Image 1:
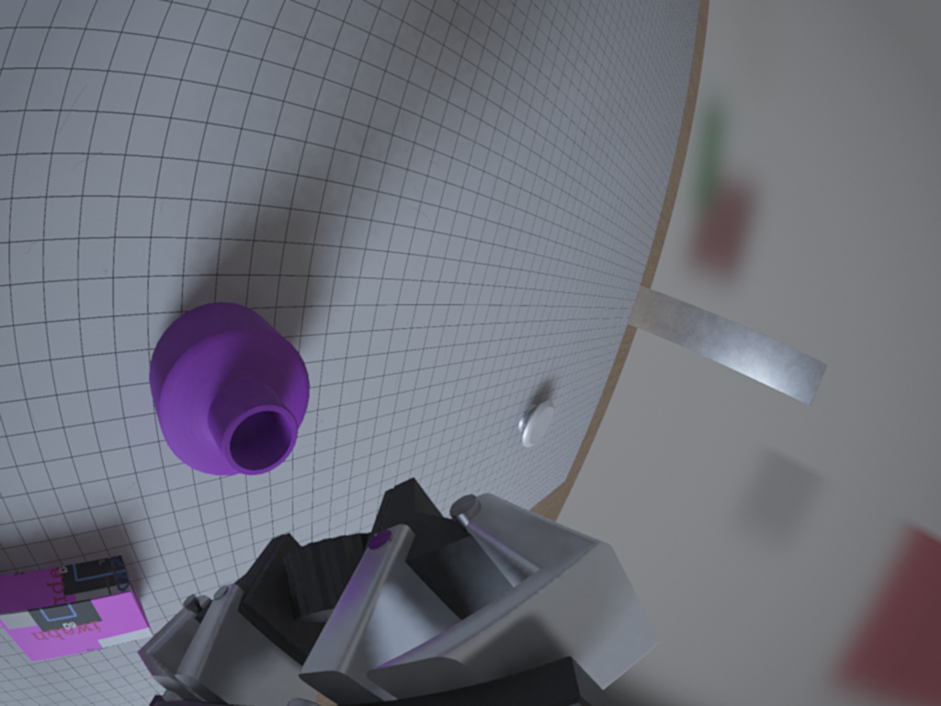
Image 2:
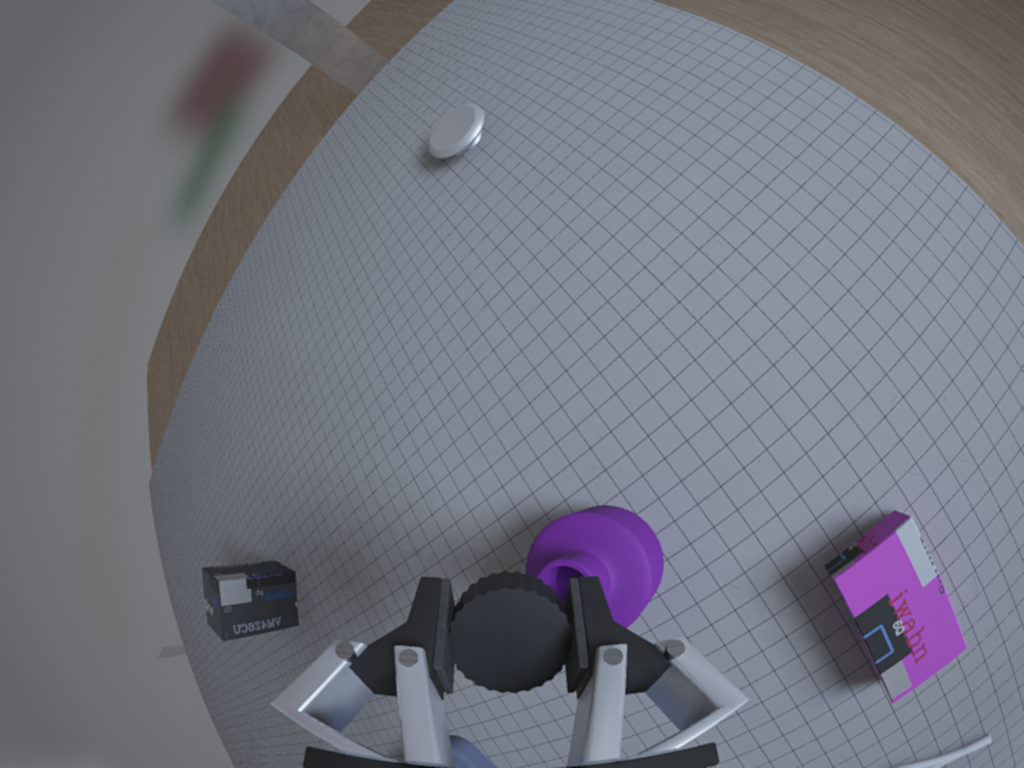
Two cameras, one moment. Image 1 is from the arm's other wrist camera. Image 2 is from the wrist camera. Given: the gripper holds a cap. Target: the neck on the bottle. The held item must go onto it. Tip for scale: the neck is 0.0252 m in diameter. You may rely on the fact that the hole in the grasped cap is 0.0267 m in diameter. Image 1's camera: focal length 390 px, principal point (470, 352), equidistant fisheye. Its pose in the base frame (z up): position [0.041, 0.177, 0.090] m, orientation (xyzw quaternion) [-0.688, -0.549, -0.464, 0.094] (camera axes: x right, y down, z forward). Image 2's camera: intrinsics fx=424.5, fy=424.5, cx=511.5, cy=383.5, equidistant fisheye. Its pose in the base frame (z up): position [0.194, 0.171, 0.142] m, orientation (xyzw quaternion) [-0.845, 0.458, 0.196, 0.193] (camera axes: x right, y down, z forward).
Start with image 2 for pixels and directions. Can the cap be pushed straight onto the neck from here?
Not yet. Swing the cap's tail end 32° left and 2° toward the top of the picture, pivoting on its leading end. Move the cap 2 mm left and 4 mm toward the bottom of the picture. Then slide it straight on.
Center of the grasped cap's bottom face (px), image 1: (349, 553)
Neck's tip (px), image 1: (261, 441)
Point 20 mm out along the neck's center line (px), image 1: (292, 483)
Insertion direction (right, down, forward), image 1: [-0.74, -0.38, 0.55]
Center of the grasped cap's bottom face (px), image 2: (509, 621)
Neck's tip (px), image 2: (564, 592)
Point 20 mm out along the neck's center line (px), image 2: (540, 608)
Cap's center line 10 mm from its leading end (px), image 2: (510, 637)
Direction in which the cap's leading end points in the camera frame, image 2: [-0.02, 0.13, 0.99]
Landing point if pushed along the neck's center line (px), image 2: (571, 582)
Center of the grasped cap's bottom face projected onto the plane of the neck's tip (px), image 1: (267, 452)
